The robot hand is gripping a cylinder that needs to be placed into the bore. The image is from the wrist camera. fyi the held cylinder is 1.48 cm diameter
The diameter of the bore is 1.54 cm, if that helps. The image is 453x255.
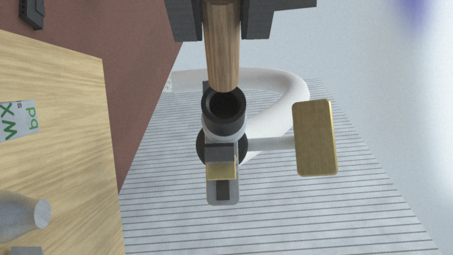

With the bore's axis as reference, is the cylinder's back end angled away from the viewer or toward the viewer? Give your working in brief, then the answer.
If it were straight, the cylinder would be seen about 28° from end-on
It's seen about 37° from end-on
Its back end leans 37 - 28 = 9° away from the viewer, so its leading end points toward the viewer
=> Away
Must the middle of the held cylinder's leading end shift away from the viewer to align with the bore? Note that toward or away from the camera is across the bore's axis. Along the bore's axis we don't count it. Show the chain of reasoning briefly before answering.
Leading end at [223, 79], bore at [223, 102]
Gap along the axis ≈ 14.2 mm
Pushed straight in, it lands at [224, 92]
Its miss has a component of 10.2 px away from the viewer
Scale that way ≈ 1.74 px/mm
Offset = 10.2 / 1.74 = 5.9 mm
=> No
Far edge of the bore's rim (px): [223, 89]
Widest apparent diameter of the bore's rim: 29 px
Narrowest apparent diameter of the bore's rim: 27 px
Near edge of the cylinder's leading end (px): [224, 92]
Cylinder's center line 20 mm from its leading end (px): [222, 51]
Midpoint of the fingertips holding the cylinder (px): [221, 22]
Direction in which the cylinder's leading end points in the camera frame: [0.02, 0.49, 0.87]
